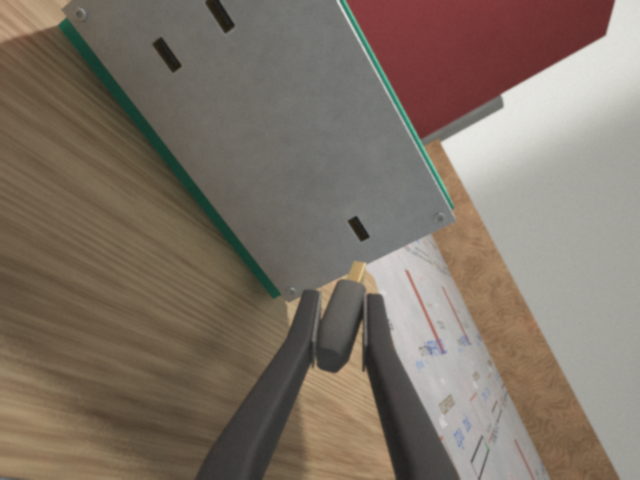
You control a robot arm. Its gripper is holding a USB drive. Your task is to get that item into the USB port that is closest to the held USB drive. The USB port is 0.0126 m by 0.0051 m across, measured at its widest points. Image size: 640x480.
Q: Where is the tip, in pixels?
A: [359, 274]
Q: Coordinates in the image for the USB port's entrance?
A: [358, 229]
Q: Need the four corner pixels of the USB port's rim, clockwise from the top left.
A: [346, 220], [356, 215], [370, 237], [360, 242]
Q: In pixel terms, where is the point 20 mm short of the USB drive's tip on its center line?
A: [345, 312]
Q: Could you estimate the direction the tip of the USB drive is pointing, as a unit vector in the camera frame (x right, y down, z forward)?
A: [0.30, -0.57, 0.77]
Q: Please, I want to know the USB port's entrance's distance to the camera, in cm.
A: 20.4 cm
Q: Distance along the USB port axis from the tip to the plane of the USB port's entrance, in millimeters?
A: 43.8 mm
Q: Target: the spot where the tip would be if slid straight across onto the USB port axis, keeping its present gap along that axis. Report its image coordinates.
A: [358, 281]
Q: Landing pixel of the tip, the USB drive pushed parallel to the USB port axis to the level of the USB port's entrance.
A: [359, 222]
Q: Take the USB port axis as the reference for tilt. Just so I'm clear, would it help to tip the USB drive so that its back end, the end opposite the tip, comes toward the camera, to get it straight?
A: Yes
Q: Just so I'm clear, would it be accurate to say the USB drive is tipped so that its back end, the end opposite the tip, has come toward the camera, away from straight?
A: No
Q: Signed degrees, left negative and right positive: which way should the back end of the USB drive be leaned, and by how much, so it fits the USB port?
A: +13°
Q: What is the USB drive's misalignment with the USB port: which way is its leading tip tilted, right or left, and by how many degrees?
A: Right, 13 degrees
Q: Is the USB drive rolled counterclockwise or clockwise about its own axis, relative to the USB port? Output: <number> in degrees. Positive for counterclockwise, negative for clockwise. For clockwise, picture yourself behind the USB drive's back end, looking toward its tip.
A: -33
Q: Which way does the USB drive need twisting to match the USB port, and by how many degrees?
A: Counterclockwise, 33°
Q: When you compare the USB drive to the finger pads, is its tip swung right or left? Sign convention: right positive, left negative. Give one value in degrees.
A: +12
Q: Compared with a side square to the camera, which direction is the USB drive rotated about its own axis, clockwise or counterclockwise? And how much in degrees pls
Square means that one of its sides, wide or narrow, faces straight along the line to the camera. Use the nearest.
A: 13° counterclockwise
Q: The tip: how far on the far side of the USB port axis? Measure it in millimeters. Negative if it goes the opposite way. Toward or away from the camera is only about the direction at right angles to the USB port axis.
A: -3.2
